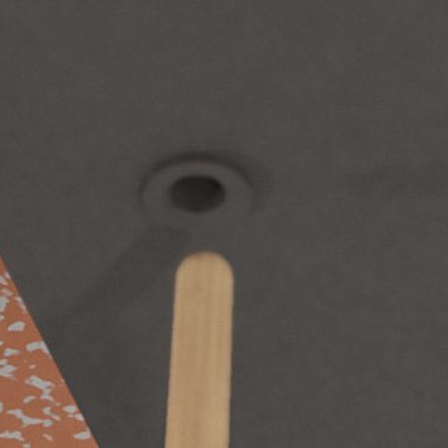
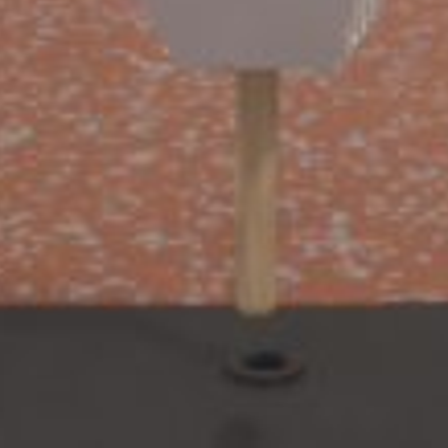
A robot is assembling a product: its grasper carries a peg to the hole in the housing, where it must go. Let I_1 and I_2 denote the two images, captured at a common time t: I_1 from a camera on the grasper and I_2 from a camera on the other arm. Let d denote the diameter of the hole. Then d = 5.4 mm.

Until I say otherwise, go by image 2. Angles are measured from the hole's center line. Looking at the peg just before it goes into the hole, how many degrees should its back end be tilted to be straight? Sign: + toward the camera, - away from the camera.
+2°

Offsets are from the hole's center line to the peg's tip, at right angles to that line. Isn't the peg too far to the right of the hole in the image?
No
